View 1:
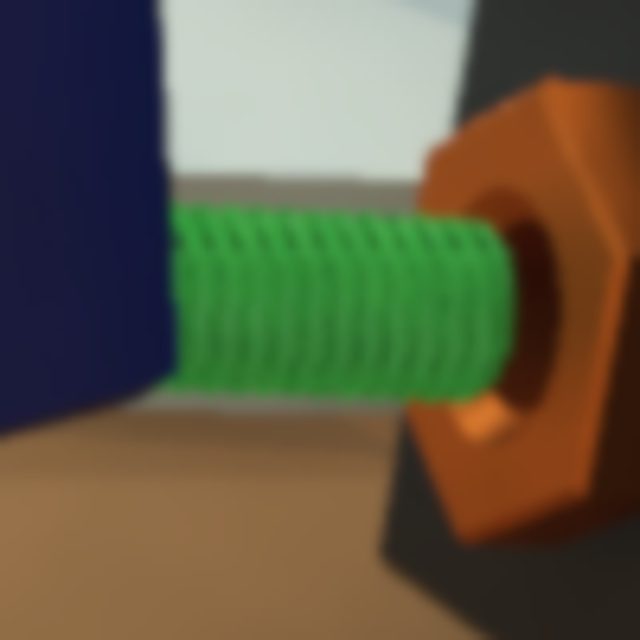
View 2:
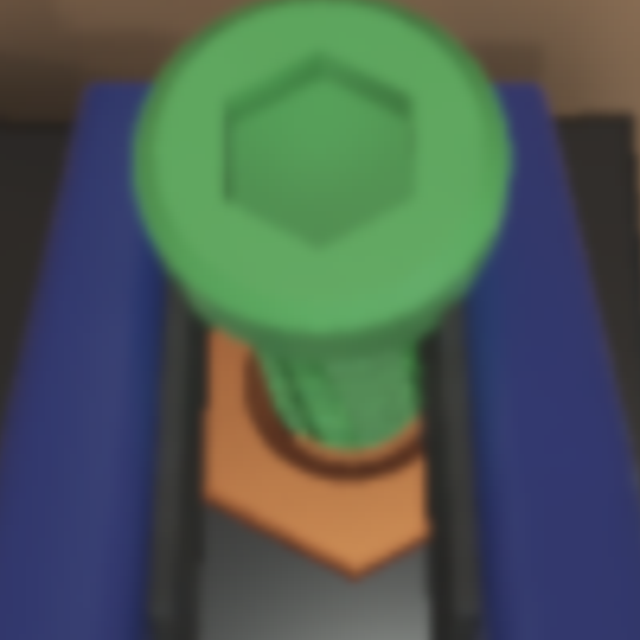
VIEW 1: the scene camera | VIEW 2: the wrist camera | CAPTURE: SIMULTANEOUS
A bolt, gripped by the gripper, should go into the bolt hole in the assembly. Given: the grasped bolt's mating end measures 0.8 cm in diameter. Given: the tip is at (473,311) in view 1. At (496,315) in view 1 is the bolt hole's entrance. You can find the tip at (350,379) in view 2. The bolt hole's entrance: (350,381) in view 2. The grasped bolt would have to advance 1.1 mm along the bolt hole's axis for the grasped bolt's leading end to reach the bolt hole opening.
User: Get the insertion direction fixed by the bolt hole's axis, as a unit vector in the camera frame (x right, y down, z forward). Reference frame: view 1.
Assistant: [0.94, 0.04, 0.35]

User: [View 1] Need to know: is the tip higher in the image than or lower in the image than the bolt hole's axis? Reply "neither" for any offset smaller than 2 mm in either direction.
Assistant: neither

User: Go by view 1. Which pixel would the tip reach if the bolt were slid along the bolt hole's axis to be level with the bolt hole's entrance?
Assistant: (496,312)

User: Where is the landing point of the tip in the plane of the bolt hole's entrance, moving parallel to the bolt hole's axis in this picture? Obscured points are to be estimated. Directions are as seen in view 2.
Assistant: (350,384)

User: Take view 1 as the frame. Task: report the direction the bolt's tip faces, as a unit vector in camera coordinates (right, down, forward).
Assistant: [0.94, 0.04, 0.35]

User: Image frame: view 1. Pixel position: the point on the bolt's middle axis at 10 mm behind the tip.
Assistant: (260,301)

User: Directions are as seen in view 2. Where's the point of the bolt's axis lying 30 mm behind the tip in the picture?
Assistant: (328,214)

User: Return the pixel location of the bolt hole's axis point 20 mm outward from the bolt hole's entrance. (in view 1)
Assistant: (64,297)

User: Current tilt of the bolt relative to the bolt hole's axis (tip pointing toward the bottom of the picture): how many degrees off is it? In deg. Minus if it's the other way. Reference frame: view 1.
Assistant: 0

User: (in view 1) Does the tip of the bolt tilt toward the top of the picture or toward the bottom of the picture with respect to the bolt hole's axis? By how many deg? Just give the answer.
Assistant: 0 degrees

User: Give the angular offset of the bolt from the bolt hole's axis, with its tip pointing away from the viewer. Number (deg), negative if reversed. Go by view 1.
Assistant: 0
